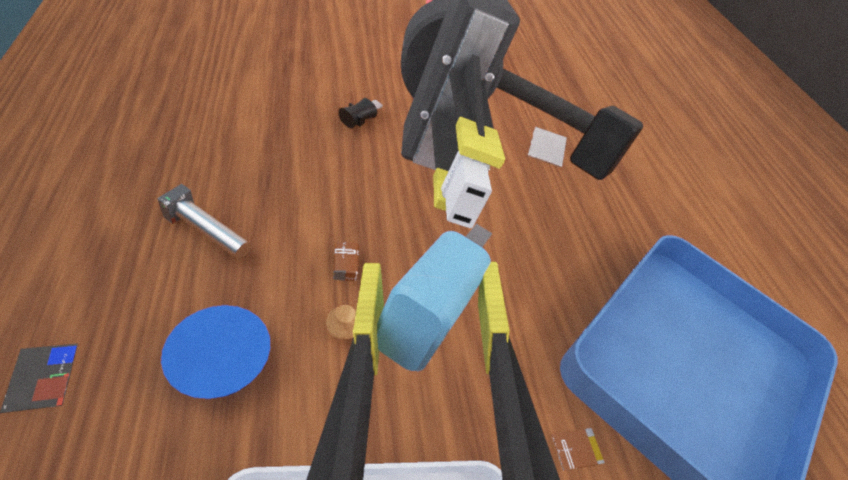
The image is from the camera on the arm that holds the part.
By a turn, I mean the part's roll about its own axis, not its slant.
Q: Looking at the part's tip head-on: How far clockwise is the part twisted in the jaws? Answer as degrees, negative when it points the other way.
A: -22.3

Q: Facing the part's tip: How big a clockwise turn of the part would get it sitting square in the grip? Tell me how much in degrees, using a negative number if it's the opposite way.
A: 22.3

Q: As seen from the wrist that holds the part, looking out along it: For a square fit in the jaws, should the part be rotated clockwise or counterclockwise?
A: Counterclockwise
